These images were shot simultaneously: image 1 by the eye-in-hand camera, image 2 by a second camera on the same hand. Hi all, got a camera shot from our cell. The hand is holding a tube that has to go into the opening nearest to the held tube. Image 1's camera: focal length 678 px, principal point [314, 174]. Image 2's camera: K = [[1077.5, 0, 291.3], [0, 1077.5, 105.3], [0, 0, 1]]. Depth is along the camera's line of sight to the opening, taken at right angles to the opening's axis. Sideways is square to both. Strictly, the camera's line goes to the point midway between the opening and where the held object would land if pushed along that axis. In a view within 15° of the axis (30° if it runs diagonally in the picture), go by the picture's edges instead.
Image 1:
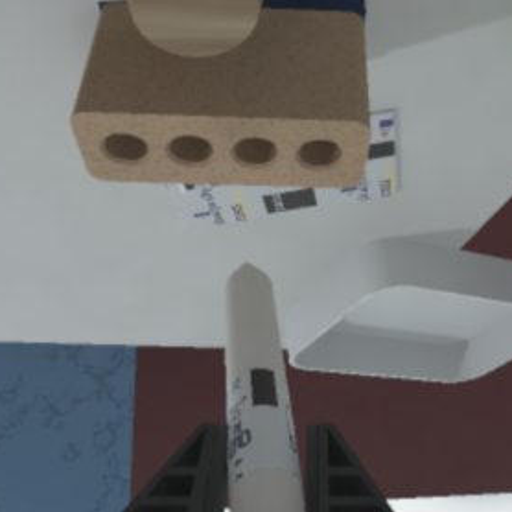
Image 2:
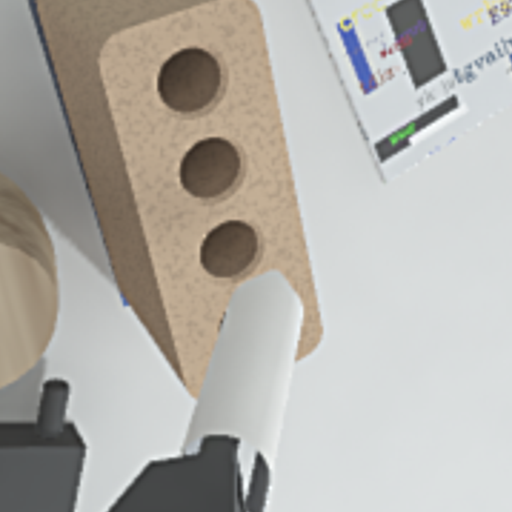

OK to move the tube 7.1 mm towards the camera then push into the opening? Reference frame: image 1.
No. That move goes the wrong way. Tilt the tube's back end 4.3° left and 32.5° away from the camera, pivoting on its leading end. Shift the tube 7.1 mm away from the camera. Then slide it straight in.
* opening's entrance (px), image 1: [255, 153]
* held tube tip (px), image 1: [246, 267]
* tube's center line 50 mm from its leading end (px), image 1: [256, 383]
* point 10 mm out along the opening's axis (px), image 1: [254, 178]
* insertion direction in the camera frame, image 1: [0.00, -0.80, 0.59]
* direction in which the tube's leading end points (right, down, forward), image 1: [-0.13, -0.37, 0.92]
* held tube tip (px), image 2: [274, 277]
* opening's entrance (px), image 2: [212, 170]
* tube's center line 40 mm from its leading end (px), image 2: [238, 414]
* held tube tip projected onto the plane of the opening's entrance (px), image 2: [182, 181]
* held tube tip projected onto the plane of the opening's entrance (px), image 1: [255, 140]
